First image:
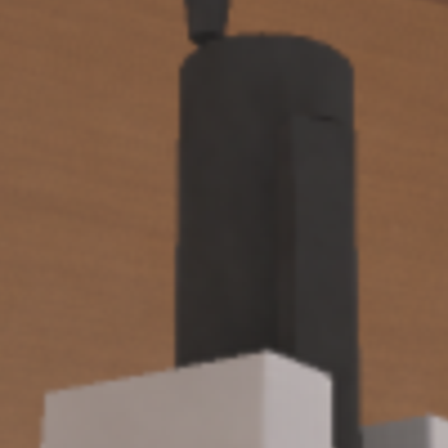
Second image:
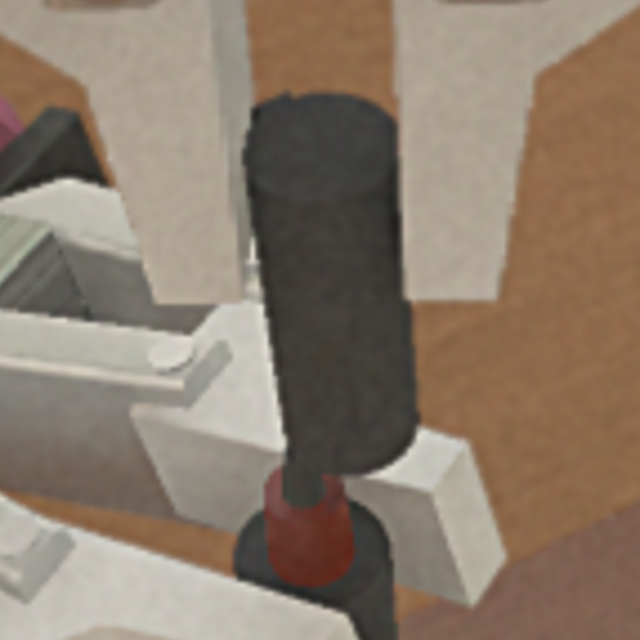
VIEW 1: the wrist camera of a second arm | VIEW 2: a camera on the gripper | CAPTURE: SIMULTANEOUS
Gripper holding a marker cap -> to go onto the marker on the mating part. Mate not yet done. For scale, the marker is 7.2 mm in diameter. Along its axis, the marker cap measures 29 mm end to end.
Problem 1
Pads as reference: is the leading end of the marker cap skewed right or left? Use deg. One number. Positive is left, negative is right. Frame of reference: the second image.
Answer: -1
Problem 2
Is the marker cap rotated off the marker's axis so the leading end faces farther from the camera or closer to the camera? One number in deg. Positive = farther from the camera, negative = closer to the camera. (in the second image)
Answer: 1
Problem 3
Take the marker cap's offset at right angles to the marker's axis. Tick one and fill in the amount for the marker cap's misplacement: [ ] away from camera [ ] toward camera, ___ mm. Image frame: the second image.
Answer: Away from camera, 1.1 mm
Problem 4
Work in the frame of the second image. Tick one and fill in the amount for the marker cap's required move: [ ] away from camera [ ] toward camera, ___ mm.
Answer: Toward camera, 1.1 mm
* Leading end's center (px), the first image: (266, 68)
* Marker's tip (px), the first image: (207, 39)
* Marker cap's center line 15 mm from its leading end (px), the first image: (266, 305)
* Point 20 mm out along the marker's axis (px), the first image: (209, 365)
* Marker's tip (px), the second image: (298, 447)
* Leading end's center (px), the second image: (351, 424)
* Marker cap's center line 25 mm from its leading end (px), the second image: (326, 191)
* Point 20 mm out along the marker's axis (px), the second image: (276, 265)
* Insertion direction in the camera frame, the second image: [-0.04, 0.68, 0.73]
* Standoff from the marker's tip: 0.8 mm
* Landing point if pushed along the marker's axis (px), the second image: (351, 430)
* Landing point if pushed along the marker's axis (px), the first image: (266, 57)
